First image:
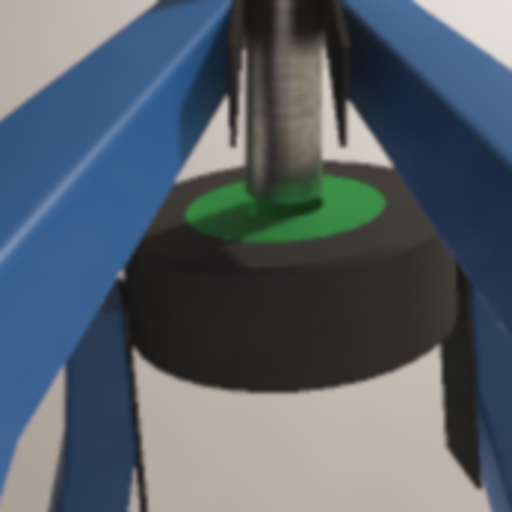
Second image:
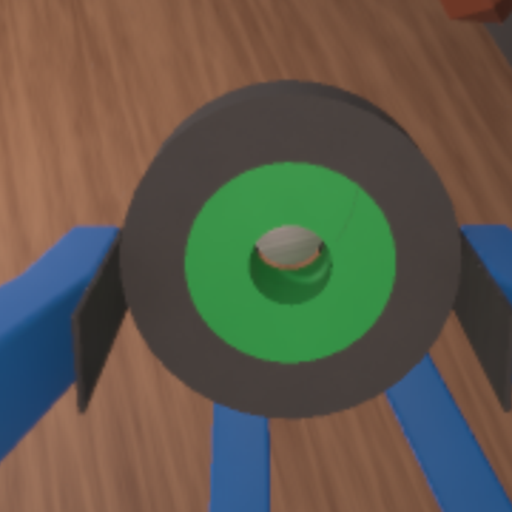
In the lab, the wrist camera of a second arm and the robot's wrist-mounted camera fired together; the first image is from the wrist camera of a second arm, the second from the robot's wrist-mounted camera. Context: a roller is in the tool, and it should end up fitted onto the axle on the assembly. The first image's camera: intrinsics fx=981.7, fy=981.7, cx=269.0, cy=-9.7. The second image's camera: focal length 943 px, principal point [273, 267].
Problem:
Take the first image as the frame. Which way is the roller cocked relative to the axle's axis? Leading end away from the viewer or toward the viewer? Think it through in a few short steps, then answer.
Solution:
Leading end at [284, 205]
10 mm back along its center line: [290, 280]
If it were straight, that would be at [284, 279]
The difference has a component of 2.2 px toward the viewer
At about 3.59 px/mm, that's 2.2 / 3.59 = 0.6 mm
Its rear end leans asin(0.6 / 10) = 3° that way, so its leading end points away from the viewer
Final answer: Away
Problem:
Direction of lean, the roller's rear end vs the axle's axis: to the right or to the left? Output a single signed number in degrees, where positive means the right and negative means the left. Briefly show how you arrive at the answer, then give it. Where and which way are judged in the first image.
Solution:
Leading end at [284, 205]
10 mm back along its center line: [290, 280]
If it were straight, that would be at [284, 279]
The difference has a component of 6.0 px to the right
At about 7.81 px/mm, that's 6.0 / 7.81 = 0.8 mm
Its rear end leans asin(0.8 / 10) = 5° that way, so its leading end points to the left
Final answer: 5
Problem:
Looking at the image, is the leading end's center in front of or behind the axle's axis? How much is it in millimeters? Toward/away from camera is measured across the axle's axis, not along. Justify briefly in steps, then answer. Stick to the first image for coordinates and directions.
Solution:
The first image: leading end at [284, 205], axle at [283, 189]
The second image: leading end at [288, 233], axle at [288, 230]
Let g be the gap along the axis, d the offset away from the first image's camera, and s the offset to the right in the first image
s ≈ 0.1 mm
In the first image it looks 2.0 mm out along the axis: 0.93 g - 0.36 d = 2.0
In the second image it looks 0.5 mm out along the axis: 0.22 g - 0.97 d - 0.1 s = 0.5
Solving: g = 2.1 mm, d = 0.0 mm
Final answer: 0.0 mm
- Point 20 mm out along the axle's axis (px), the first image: [283, 335]
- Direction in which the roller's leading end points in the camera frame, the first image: [-0.08, -0.99, -0.11]
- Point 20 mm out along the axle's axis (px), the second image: [301, 264]
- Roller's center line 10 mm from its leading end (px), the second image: [289, 256]
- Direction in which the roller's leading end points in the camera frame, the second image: [0.00, -0.32, 0.95]
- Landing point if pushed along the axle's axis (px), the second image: [287, 230]
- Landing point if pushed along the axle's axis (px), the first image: [284, 189]
